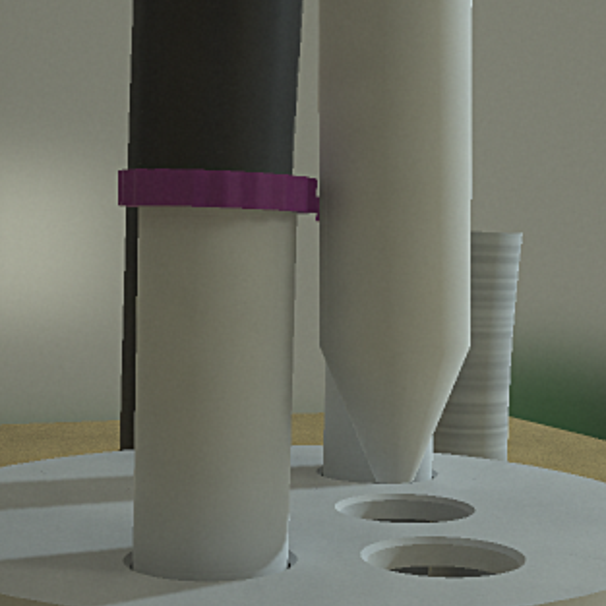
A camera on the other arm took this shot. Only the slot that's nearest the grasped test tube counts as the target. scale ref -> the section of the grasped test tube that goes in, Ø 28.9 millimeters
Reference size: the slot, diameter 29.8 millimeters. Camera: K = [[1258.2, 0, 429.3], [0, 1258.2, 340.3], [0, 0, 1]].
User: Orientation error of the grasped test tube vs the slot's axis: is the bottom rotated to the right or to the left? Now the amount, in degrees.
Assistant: Right, 2°
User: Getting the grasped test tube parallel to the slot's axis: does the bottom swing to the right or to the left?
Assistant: Left
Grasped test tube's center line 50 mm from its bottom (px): [395, 220]
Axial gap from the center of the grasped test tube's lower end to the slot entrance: 0.015 m
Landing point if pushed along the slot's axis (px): [392, 556]
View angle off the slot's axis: 76°
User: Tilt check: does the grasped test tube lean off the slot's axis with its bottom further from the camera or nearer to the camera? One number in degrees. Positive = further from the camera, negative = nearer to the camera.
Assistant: -1
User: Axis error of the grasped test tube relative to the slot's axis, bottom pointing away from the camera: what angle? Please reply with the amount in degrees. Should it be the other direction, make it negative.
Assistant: -1
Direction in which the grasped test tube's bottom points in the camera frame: [0.00, 1.00, 0.06]
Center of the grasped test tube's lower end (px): [394, 480]
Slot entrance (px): [443, 555]
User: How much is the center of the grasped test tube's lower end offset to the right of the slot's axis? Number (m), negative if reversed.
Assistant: -0.010
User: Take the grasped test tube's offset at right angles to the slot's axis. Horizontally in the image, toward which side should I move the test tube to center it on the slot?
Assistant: The right.
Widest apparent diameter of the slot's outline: 152 px
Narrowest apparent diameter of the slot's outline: 37 px
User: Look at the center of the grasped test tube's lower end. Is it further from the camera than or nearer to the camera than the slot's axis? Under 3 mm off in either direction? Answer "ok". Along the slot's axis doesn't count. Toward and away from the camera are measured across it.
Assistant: ok
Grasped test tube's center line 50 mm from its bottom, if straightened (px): [403, 220]
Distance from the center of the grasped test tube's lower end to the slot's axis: 0.010 m
